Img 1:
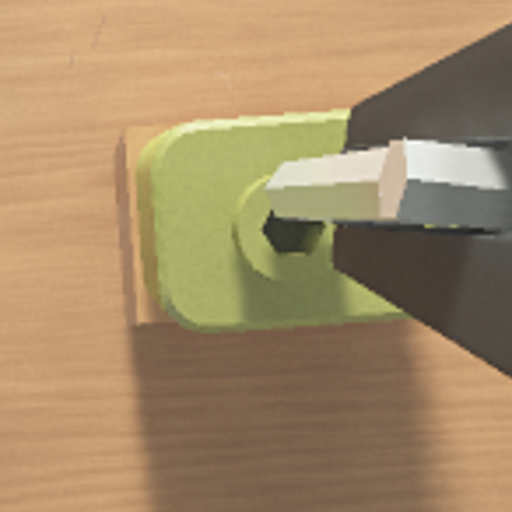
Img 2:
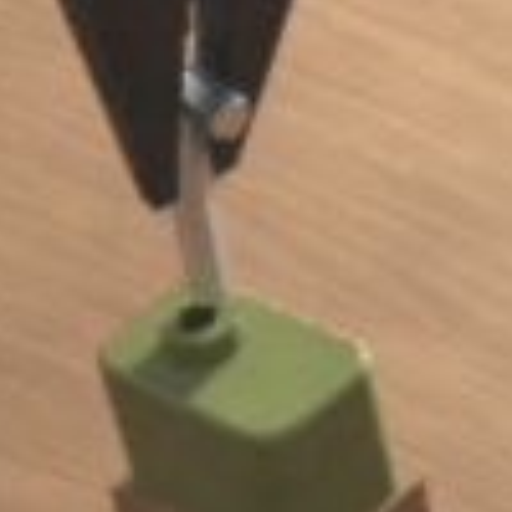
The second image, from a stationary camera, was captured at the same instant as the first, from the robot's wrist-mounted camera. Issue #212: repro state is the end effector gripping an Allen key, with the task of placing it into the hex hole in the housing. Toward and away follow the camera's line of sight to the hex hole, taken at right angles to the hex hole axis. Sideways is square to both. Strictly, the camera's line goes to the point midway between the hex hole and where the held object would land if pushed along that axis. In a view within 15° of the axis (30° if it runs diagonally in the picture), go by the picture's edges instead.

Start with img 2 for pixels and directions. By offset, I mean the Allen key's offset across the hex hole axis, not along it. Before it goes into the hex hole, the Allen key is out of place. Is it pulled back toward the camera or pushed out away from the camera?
Pushed out
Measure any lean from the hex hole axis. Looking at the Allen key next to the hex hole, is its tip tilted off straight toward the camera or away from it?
Its tip is tilted off away from the camera.
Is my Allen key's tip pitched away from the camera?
Yes.
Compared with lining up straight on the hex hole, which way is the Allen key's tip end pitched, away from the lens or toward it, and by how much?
Away from the lens, 3°
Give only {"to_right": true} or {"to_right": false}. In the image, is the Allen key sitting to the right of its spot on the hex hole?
{"to_right": true}
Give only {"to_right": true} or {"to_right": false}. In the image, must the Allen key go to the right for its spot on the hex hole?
{"to_right": false}
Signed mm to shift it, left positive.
3.9 mm
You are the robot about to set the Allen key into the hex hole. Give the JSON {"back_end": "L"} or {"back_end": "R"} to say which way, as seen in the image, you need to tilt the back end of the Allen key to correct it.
{"back_end": "L"}
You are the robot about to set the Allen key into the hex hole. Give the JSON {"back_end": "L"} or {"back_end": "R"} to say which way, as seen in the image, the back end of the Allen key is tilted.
{"back_end": "R"}
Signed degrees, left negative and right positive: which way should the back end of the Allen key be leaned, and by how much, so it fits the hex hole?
-3°
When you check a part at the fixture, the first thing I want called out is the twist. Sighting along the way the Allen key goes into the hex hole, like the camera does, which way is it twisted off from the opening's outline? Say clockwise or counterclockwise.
clockwise
